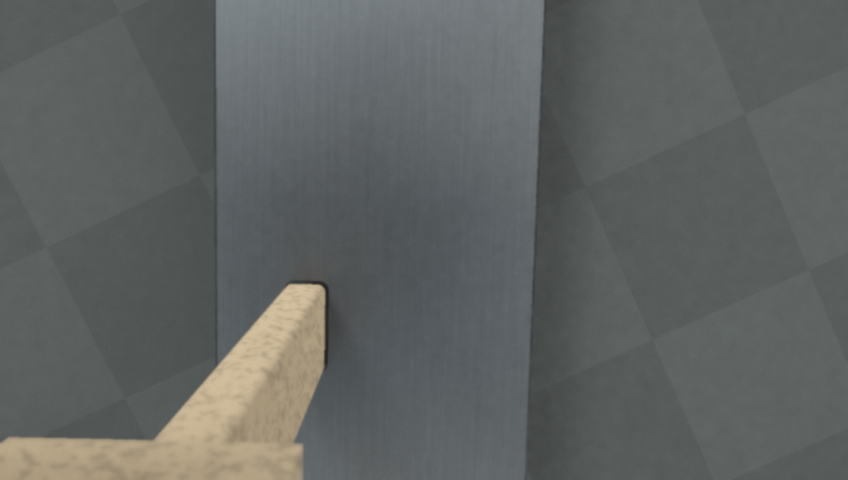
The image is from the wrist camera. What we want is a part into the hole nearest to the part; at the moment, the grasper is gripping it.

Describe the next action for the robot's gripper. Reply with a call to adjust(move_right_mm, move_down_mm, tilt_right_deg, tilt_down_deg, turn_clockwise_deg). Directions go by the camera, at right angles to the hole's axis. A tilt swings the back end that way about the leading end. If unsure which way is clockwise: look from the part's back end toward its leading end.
adjust(0.1, 0.0, 0, 0, 0)

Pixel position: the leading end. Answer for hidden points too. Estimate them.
[304, 328]

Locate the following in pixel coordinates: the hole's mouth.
[306, 326]

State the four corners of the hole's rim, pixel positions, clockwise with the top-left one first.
[284, 280], [329, 281], [328, 372], [284, 371]

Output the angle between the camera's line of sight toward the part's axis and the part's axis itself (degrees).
15°

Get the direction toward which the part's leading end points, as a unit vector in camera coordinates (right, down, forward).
[-0.01, -0.12, 0.99]

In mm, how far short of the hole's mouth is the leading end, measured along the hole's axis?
Hard to tell from nearly end-on: probably 0 to 4 mm. A look from the side would settle it.

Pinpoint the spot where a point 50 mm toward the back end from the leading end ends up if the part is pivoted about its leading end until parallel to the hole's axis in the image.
[220, 475]

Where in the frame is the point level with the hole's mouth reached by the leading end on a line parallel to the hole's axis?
[305, 326]
